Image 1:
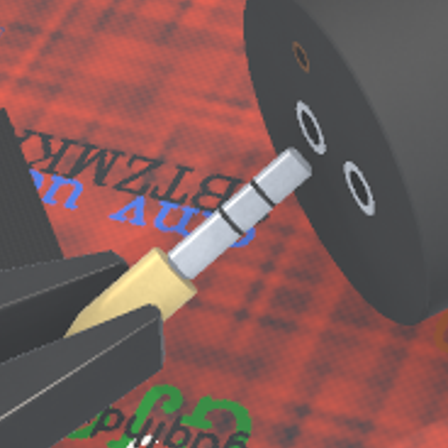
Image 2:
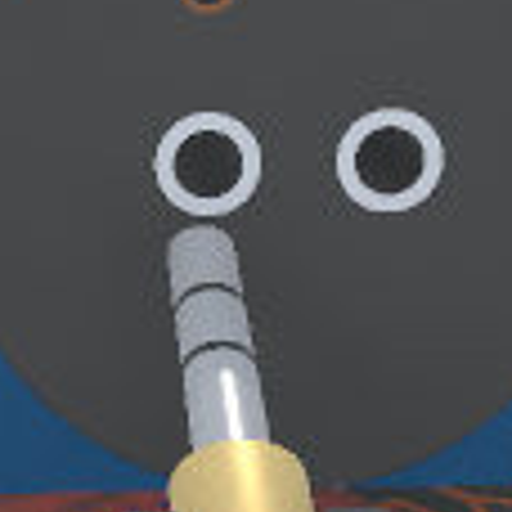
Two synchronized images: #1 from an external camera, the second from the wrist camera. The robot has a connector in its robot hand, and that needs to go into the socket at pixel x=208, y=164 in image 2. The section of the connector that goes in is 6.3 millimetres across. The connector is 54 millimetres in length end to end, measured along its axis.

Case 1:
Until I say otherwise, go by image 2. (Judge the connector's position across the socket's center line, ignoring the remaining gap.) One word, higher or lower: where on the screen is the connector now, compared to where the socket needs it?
lower
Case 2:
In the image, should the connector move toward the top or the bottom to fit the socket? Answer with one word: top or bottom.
top
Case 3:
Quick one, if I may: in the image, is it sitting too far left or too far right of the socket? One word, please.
left
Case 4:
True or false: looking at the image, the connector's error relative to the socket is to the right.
False
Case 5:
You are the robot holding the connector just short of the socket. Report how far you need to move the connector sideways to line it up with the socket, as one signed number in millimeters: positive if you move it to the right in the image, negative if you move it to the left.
+0.8 mm
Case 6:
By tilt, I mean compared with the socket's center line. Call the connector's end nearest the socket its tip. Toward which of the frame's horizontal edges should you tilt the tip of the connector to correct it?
Toward the bottom edge
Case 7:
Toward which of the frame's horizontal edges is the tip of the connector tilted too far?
Toward the top edge
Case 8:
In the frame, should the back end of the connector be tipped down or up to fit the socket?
up
